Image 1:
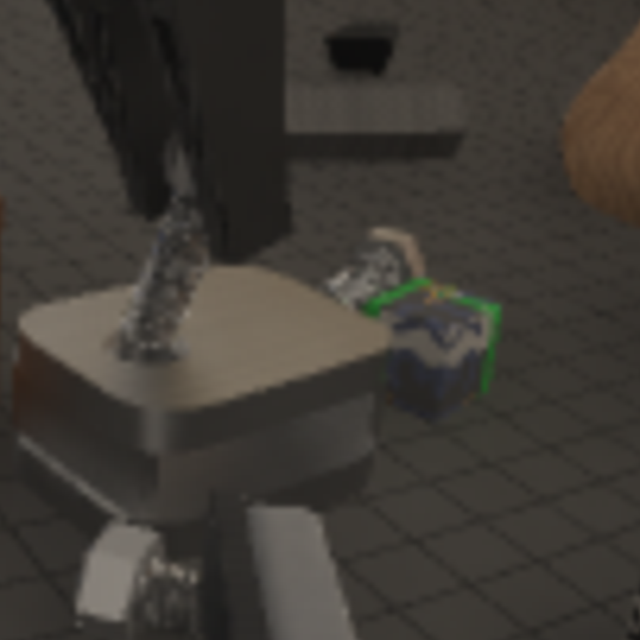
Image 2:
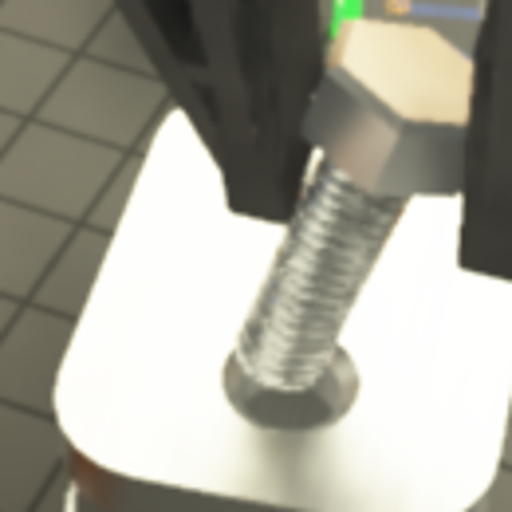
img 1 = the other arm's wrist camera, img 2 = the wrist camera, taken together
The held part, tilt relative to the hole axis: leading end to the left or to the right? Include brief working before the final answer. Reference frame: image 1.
Leading end at (147, 332)
20 mm back along its center line: (189, 233)
If it were straight, that would be at (155, 221)
The difference has a component of 34.7 px to the right
At about 6.13 px/mm, that's 34.7 / 6.13 = 5.7 mm
Its back end leans asin(5.7 / 20) = 17° that way, so its leading end points to the left
Final answer: left
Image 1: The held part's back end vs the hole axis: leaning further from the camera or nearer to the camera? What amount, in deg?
nearer, 7 degrees
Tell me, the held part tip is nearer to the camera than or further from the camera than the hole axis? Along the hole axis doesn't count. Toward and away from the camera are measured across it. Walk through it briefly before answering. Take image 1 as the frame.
Image 1: leading end at (147, 332), hole at (147, 345)
Image 2: leading end at (277, 356), hole at (291, 379)
Let g be the gap along the axis, d the offset away from image 1's camera, and s the offset to the right in image 1
s ≈ -0.2 mm
In image 1 it looks 2.3 mm out along the axis: 0.91 g + 0.42 d = 2.3
In image 2 it looks -1.6 mm across the axis (right is positive): -0.67 d + 0.74 s = -1.6
Solving: g = 1.5 mm, d = 2.2 mm
Final answer: further
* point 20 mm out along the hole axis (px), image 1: (155, 234)
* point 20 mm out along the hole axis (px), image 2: (301, 243)
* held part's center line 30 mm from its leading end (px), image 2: (385, 136)
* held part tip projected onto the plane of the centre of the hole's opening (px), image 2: (276, 366)
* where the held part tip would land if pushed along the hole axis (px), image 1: (146, 340)
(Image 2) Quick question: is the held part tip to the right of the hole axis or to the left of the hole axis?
left
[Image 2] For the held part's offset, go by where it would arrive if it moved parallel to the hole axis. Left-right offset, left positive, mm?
1.6 mm
